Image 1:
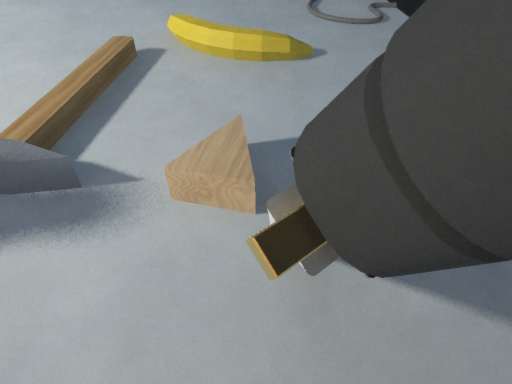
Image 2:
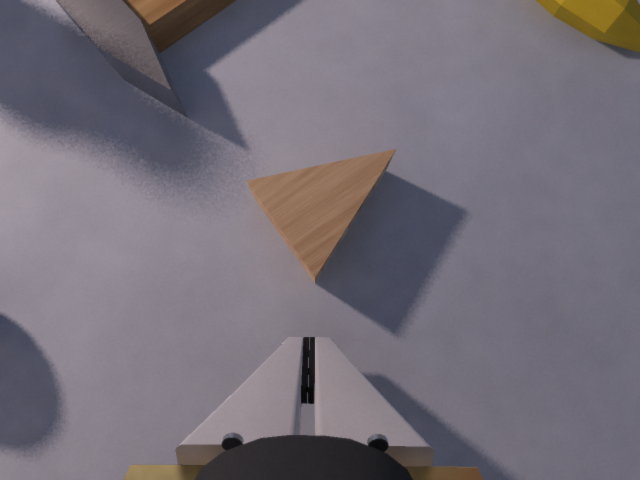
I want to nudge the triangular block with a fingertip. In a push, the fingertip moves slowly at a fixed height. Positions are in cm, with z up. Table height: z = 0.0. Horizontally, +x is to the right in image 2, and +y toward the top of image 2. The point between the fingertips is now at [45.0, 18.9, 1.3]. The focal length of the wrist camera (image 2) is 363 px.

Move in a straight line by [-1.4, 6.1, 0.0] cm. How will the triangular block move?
It slides, and turns clockwise by about 25° (seen from above).

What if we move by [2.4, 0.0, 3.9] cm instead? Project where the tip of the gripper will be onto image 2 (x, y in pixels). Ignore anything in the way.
[384, 352]

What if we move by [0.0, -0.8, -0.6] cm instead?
[309, 362]

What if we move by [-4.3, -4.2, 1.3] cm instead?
[186, 469]
